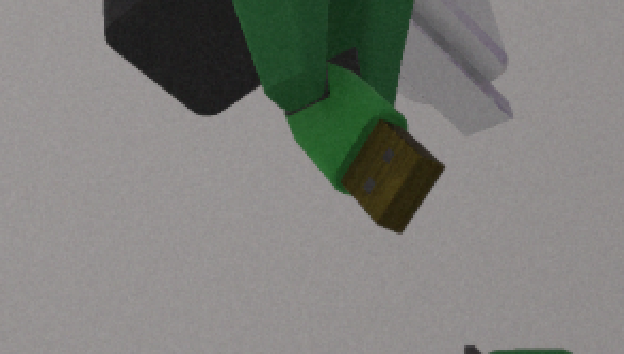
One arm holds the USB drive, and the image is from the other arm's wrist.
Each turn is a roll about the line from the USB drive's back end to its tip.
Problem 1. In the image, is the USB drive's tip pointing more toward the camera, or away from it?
toward

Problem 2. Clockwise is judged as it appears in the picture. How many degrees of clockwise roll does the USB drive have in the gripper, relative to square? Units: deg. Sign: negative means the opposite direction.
-16.5

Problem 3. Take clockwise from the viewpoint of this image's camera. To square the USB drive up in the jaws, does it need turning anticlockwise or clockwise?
clockwise
